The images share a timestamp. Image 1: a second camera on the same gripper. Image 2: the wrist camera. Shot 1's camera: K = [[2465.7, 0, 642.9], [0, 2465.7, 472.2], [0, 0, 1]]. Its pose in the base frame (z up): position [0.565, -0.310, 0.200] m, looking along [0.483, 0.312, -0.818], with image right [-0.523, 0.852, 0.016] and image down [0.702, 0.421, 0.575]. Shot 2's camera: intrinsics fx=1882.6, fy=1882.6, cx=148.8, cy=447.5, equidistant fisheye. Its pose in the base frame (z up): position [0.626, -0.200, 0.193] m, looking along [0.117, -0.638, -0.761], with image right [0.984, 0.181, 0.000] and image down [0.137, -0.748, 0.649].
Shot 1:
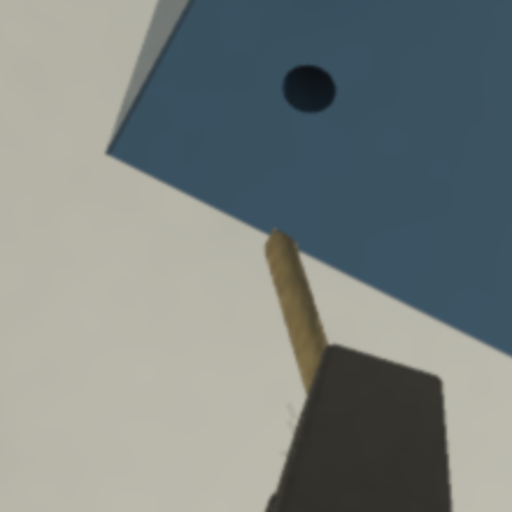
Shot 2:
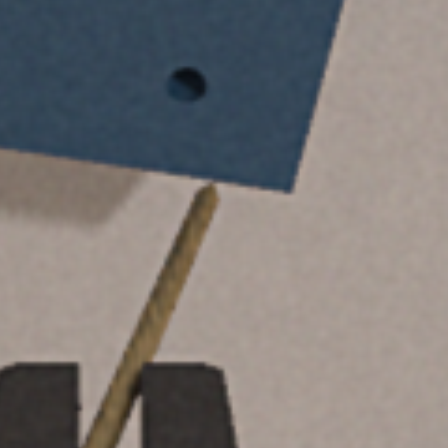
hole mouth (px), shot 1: (309, 89)
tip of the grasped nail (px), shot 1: (274, 230)
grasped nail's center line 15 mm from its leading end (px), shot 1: (302, 320)
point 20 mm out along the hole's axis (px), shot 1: (280, 224)
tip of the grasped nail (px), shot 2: (213, 184)
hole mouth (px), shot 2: (186, 85)
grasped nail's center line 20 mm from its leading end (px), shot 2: (171, 280)
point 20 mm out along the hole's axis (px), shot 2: (190, 198)
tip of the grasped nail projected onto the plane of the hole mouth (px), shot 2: (207, 86)
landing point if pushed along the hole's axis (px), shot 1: (300, 112)
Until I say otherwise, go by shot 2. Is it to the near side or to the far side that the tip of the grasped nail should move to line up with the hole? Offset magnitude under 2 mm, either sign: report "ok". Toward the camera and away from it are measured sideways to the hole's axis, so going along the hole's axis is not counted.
ok
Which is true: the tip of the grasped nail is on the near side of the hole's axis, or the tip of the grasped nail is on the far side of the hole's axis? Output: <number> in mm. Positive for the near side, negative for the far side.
0
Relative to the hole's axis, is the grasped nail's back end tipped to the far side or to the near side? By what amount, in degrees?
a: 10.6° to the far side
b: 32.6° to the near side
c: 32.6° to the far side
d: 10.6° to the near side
d
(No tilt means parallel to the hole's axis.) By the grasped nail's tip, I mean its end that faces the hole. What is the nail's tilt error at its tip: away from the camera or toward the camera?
The tip is off by 10.6° away from the camera.
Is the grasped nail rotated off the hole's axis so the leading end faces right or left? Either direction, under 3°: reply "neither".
right
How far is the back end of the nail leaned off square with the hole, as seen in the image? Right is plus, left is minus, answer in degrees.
-10.5°
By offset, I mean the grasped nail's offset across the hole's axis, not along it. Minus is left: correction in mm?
-2 mm
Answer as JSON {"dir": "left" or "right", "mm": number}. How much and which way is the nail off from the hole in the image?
{"dir": "right", "mm": 2}
